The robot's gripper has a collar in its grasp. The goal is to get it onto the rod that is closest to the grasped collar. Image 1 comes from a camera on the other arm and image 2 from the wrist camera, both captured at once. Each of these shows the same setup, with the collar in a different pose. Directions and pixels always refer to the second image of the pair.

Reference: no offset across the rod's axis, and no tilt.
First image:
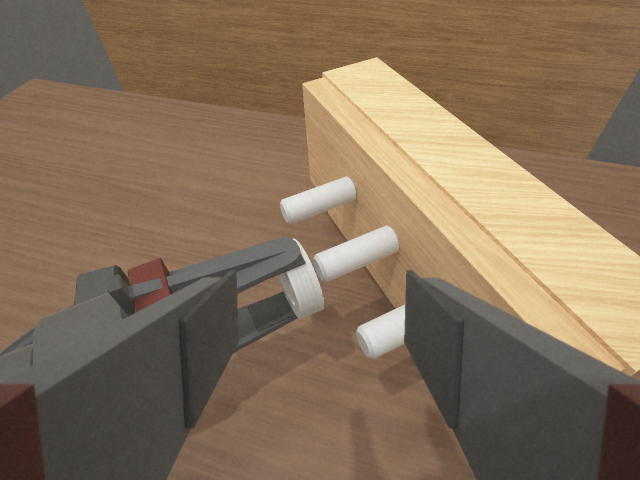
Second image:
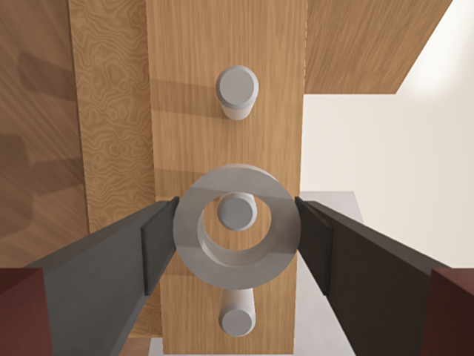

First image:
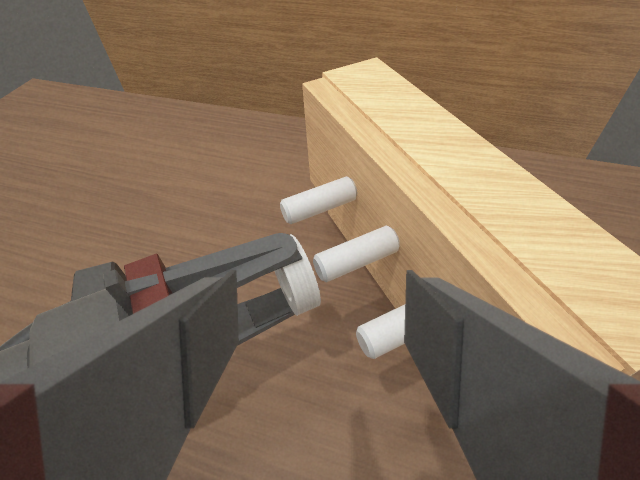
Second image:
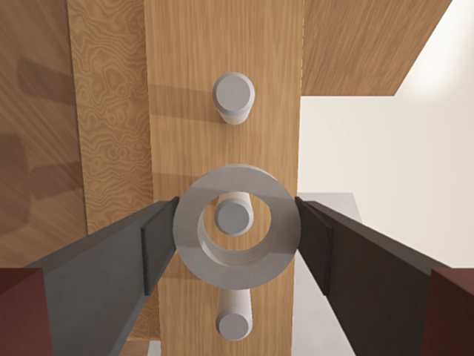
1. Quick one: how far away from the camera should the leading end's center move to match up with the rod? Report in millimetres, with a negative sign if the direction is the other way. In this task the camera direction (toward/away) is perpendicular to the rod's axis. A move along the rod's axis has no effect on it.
2.5

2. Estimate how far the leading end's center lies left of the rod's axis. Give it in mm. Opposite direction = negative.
-1.5

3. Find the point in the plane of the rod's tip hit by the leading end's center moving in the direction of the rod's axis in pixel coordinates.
(236, 213)

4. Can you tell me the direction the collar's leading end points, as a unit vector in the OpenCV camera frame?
[0.00, -0.14, 0.99]

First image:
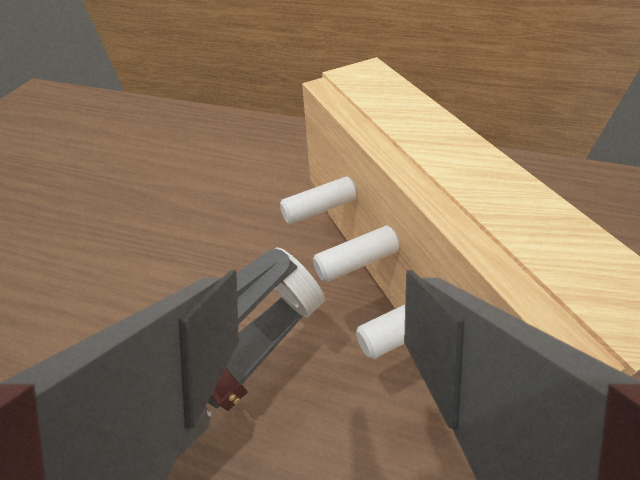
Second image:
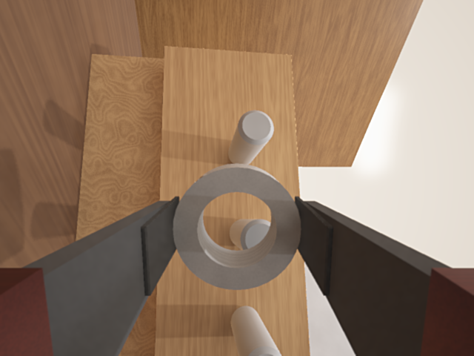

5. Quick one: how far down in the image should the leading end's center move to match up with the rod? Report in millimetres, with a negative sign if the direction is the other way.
9.6

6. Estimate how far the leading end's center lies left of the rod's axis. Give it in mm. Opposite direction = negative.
12.4

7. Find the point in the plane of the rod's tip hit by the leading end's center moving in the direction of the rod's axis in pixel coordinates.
(234, 218)

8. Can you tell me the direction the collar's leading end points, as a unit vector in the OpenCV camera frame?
[0.00, -0.15, 0.99]
